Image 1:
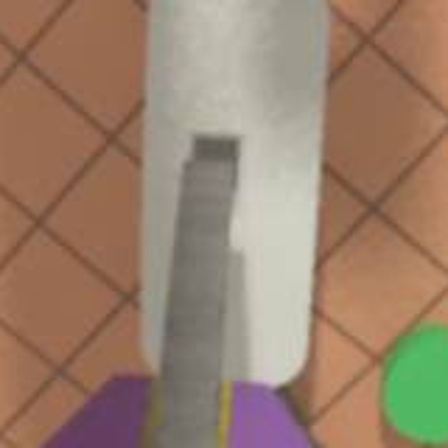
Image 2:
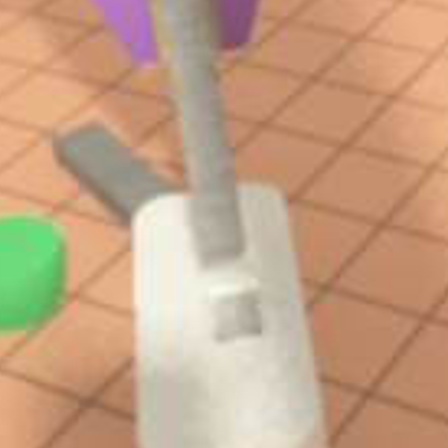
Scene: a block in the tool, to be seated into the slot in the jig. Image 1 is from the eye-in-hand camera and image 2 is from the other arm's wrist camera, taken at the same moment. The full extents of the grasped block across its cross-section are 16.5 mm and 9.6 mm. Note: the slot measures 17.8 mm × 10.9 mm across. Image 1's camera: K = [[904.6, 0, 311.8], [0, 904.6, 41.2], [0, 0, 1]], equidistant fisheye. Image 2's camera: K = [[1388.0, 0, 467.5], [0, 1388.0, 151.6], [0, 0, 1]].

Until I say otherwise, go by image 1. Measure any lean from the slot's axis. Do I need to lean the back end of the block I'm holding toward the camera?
Yes.
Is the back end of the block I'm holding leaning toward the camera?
No.
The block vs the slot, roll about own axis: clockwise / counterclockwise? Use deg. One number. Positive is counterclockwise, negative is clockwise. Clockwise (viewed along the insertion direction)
0
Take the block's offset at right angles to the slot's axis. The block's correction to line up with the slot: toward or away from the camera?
Away
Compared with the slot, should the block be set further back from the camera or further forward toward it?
Further back
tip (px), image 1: (207, 186)
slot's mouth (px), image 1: (213, 178)
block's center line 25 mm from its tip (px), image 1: (199, 286)
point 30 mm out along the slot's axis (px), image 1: (203, 219)
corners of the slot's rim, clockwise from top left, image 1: (190, 138), (239, 141), (235, 217), (188, 214)
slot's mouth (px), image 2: (235, 310)
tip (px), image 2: (225, 254)
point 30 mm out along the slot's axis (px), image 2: (217, 209)
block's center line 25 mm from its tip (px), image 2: (207, 146)
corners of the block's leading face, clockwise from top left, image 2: (207, 254), (243, 248), (243, 254), (205, 260)
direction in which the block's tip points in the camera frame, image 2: [0.16, 0.99, 0.05]
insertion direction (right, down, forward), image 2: [0.04, 0.83, 0.56]
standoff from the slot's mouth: 20 mm
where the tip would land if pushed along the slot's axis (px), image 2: (236, 320)
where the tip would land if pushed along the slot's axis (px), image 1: (214, 162)
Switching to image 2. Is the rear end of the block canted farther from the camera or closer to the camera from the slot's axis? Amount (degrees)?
32° farther
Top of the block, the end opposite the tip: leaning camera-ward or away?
Away
